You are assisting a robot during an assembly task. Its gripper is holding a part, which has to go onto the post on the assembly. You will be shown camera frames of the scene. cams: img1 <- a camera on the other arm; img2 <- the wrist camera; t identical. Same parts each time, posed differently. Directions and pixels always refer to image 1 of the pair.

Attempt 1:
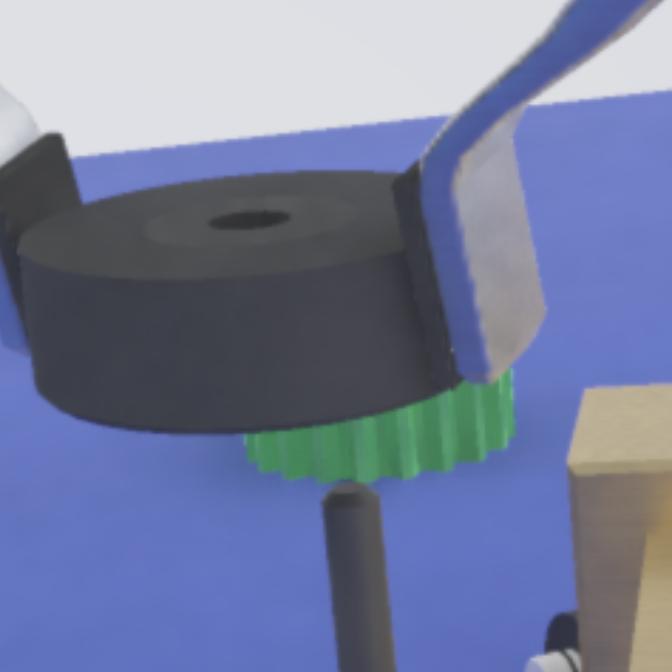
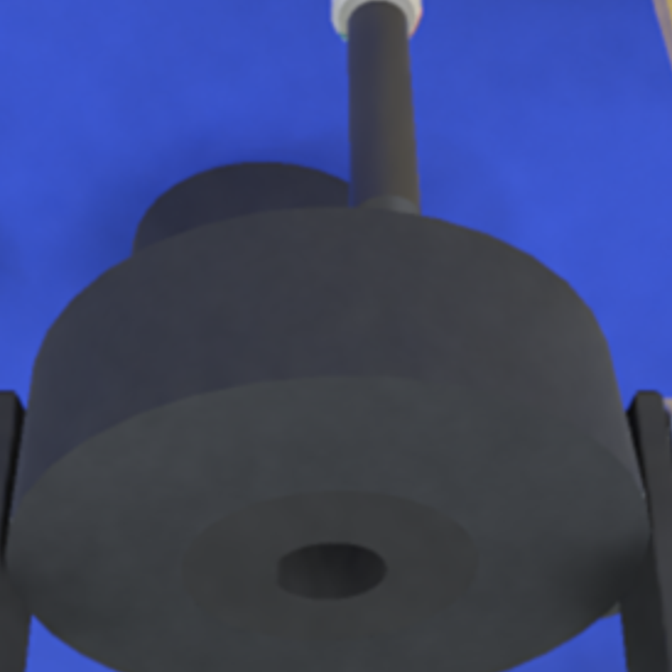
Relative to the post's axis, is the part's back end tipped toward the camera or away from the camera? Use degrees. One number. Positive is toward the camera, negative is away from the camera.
2
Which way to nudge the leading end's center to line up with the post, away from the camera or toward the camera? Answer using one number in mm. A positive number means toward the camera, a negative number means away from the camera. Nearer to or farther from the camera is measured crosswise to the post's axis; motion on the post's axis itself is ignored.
-1
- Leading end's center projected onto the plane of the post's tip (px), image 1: (275, 500)
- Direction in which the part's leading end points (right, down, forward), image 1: [0.10, 0.94, 0.32]

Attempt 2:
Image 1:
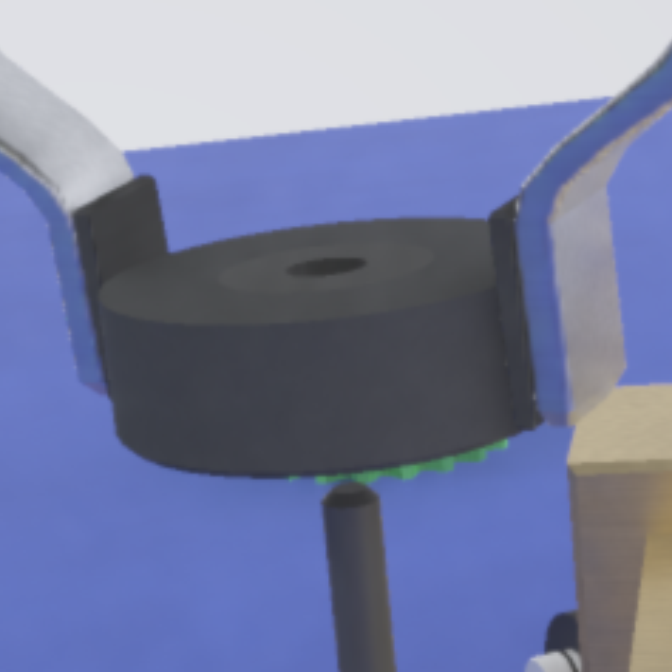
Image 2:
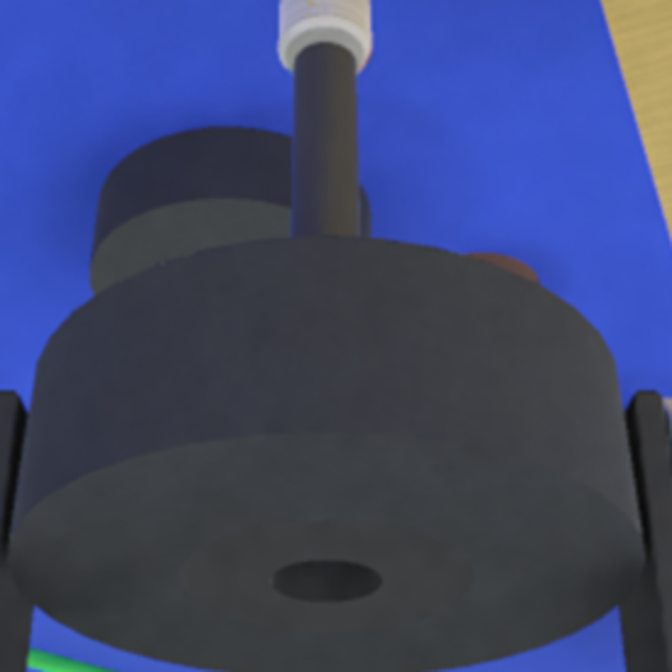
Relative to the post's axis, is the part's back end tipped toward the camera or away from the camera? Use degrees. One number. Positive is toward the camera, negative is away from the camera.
0
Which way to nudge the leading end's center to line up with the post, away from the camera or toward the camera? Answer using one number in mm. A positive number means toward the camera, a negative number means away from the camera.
0
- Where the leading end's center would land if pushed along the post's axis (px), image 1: (347, 488)
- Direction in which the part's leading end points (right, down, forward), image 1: [0.13, 0.95, 0.29]
